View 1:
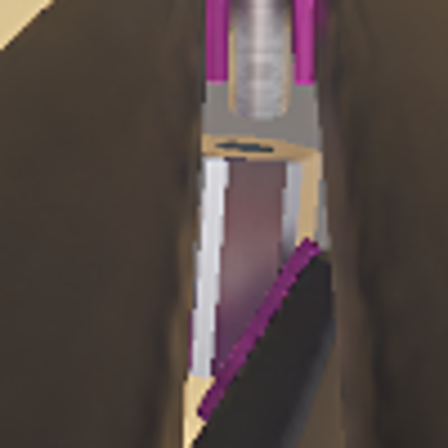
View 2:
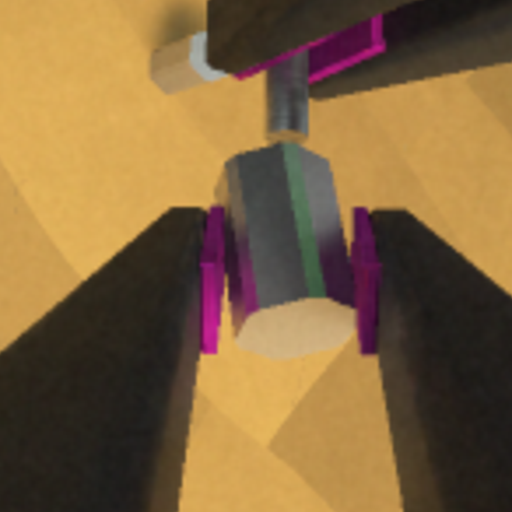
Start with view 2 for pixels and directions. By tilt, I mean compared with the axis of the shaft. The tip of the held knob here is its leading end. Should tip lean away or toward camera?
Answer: toward

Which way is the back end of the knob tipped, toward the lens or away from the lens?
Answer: Toward the lens

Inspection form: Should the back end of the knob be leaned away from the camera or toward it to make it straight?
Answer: The back end should be leaned 17.1° away from the camera.

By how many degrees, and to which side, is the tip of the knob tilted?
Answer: 8.5° to the left

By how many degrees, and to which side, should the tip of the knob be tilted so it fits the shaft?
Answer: 8.5° to the right

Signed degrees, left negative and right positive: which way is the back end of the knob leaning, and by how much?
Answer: +8.5°

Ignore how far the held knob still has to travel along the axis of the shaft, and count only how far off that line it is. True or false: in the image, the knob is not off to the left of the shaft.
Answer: False
